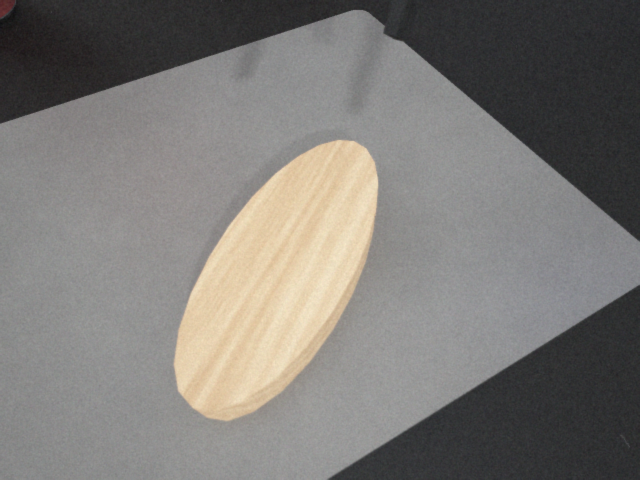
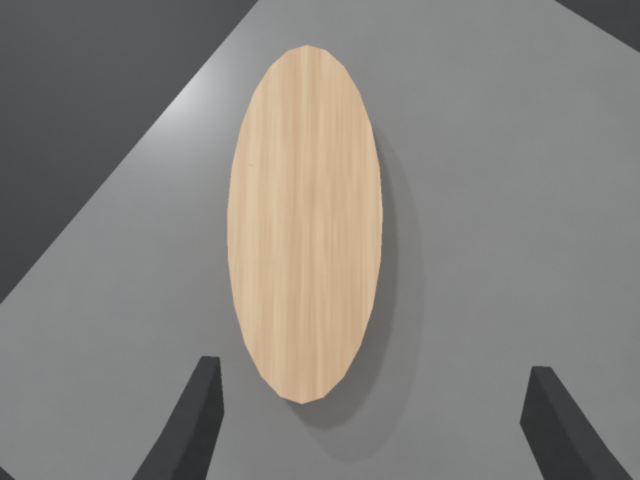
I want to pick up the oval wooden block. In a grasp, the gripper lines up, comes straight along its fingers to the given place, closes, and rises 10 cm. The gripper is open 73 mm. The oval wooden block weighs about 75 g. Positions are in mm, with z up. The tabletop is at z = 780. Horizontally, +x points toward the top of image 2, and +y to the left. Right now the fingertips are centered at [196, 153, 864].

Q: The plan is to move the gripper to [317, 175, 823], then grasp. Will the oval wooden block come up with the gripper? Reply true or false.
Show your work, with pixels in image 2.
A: Open fingertips: [197, 33] and [398, 36]
Their height above the table: 43 mm
Way in: clear.
Between the pads: nothing. They close 22 mm short of it.
Answer: false
